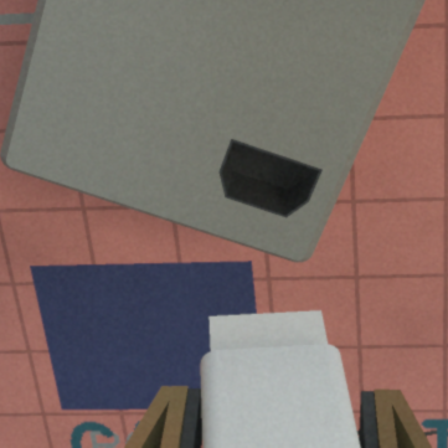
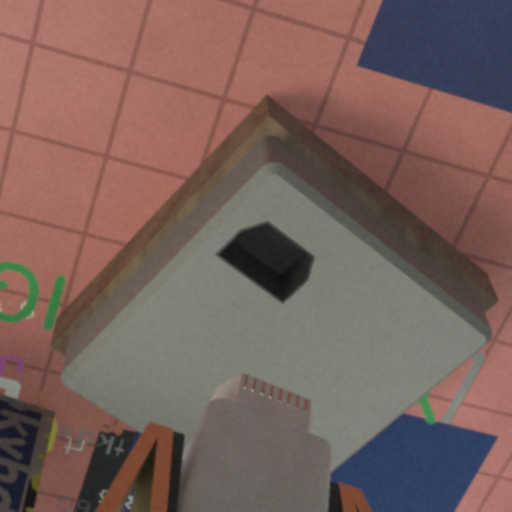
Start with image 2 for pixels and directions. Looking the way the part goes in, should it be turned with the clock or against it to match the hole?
With it
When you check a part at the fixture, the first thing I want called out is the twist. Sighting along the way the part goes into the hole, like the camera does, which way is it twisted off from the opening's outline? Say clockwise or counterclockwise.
counterclockwise
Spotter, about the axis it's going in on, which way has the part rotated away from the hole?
Counterclockwise
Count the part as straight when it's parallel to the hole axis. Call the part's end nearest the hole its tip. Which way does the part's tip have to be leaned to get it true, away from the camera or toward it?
Toward
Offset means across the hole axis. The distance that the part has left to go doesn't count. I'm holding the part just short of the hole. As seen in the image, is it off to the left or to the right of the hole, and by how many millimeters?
To the left, 3.2 mm
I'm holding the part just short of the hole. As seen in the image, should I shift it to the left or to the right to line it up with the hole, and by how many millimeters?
To the right, 3.2 mm
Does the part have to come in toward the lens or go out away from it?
out
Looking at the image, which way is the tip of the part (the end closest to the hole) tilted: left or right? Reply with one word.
right
